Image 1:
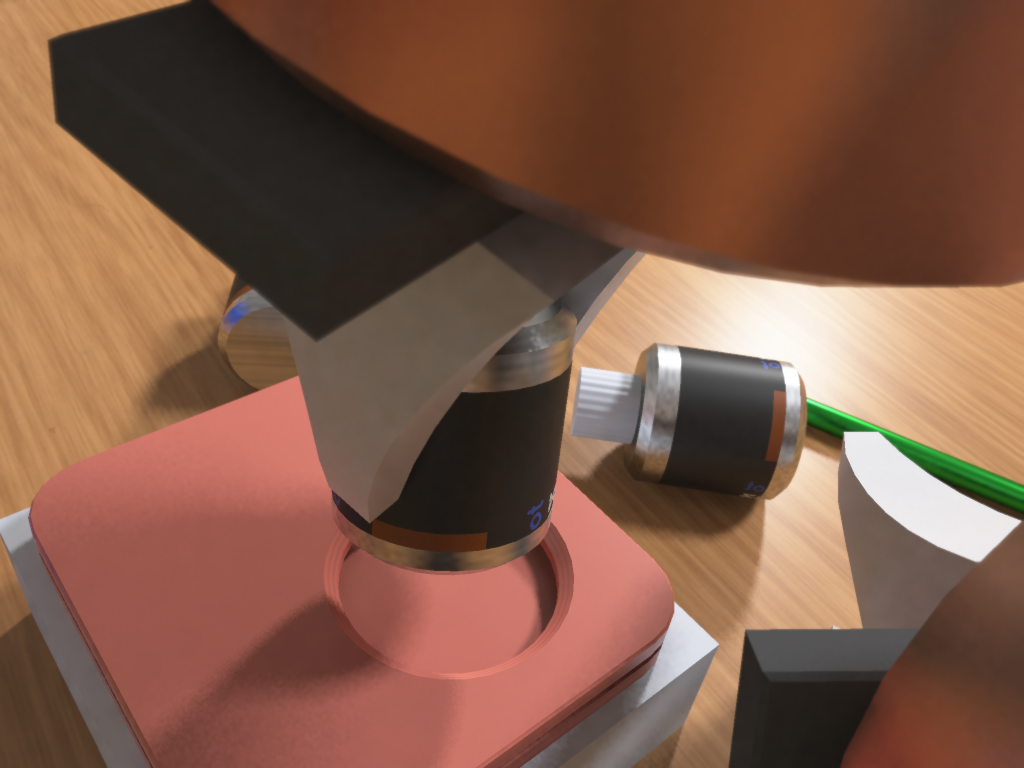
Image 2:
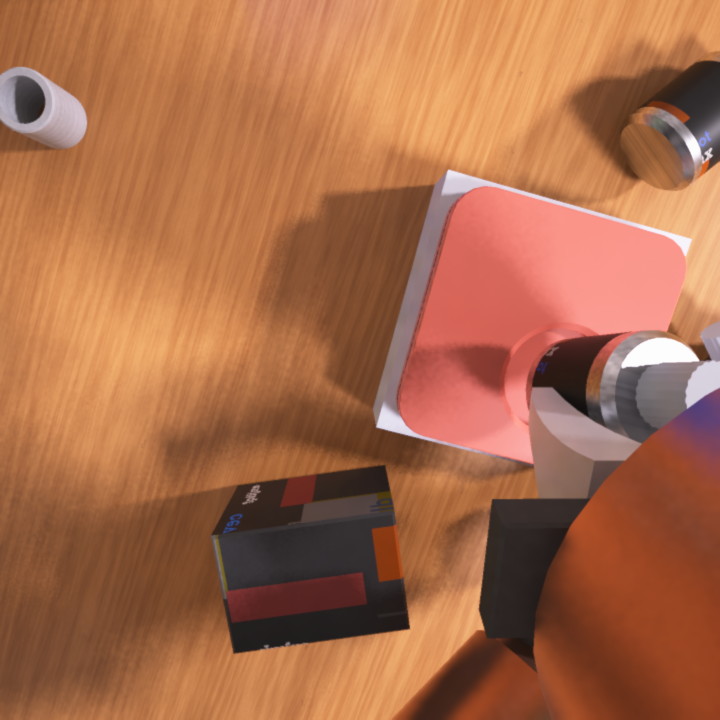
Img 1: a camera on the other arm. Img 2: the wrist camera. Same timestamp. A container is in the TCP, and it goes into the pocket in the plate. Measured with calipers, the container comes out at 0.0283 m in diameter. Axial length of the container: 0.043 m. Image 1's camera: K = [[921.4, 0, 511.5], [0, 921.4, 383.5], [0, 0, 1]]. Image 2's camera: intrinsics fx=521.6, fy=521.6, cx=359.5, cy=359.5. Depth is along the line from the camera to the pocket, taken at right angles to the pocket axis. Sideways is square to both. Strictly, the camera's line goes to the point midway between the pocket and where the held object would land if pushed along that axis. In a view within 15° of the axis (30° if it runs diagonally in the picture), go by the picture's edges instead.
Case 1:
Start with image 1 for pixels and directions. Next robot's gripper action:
Swing the container's rear end 17 deg toward the camera, pivoting on its leading end. Shift the container 1.8 mm right and 2.4 mm away from the camera. Then slide it straight in.
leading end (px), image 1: (441, 519)
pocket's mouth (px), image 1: (450, 567)
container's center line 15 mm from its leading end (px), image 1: (449, 416)
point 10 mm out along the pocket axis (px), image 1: (455, 521)
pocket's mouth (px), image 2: (559, 382)
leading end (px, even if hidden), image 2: (568, 391)
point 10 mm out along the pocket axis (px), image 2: (574, 389)
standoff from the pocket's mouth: 13.0 mm
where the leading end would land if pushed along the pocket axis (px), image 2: (549, 382)
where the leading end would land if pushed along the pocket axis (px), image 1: (436, 580)
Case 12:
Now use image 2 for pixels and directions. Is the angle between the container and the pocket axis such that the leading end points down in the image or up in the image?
down
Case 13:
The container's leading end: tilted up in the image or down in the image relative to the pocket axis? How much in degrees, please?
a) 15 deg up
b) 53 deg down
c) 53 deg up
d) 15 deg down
d
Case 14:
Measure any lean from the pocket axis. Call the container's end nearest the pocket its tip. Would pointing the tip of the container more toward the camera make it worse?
Yes
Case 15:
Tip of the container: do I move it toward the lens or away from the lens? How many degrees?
Away from the lens, 8°
